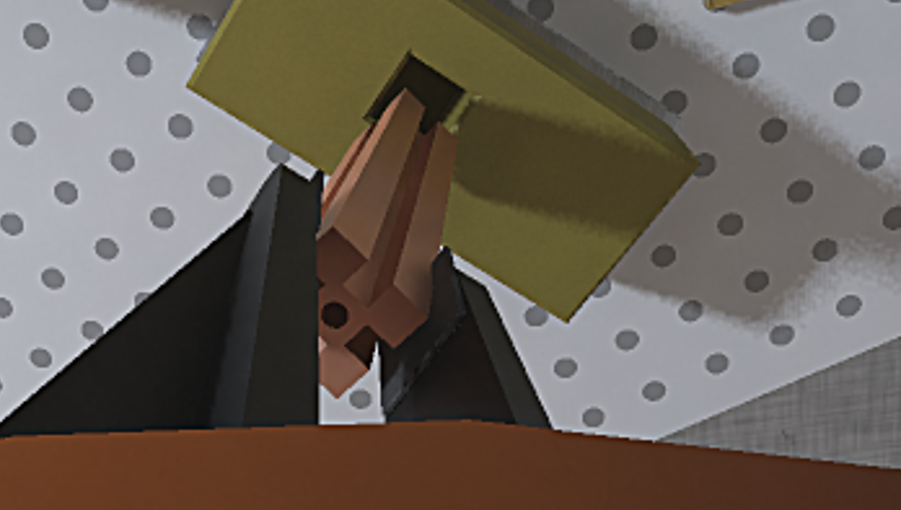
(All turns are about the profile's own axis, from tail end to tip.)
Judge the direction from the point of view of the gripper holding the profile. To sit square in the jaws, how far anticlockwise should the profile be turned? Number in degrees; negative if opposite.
11
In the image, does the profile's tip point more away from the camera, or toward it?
away
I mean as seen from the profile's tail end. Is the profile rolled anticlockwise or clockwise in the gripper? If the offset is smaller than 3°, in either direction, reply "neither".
clockwise
